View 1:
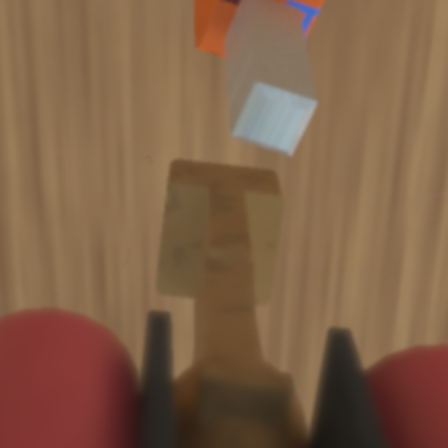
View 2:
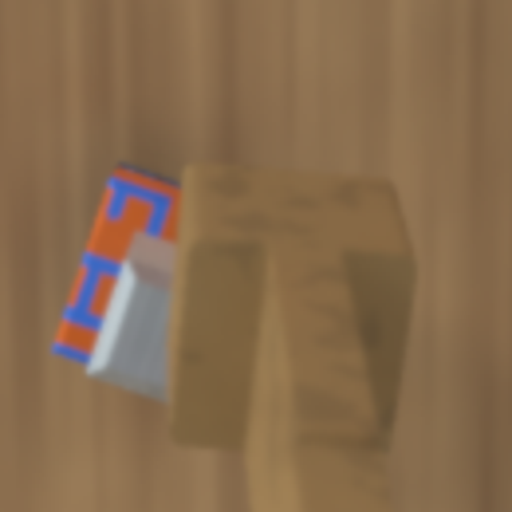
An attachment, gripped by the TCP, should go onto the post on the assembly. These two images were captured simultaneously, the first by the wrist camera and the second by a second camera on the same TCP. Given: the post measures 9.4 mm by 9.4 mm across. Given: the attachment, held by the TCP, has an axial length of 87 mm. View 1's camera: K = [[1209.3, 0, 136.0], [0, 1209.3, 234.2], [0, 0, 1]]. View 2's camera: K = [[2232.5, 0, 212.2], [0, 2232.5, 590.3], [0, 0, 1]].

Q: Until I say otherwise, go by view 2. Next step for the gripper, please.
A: Swing the attachment's tail end 18° toward the top of the picture, pivoting on its leading end. Roll it 14° clockwise, as seen from its tail end. Move the attachment 8.0 mm to the left and 6.4 mm toward the bottom of the picture. Then guide it straight on.
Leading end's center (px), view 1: (217, 215)
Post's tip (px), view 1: (274, 124)
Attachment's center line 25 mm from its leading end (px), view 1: (220, 274)
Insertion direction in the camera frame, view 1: [0.03, -0.56, 0.83]
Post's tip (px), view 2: (164, 338)
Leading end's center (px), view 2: (278, 268)
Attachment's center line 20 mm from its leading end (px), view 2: (298, 395)
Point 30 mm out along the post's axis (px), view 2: (158, 392)
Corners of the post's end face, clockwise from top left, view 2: (135, 280), (222, 310), (192, 396), (106, 366)
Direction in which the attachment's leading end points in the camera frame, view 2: [-0.03, -0.51, 0.86]
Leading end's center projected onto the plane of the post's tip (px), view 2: (271, 253)
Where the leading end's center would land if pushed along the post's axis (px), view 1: (215, 162)
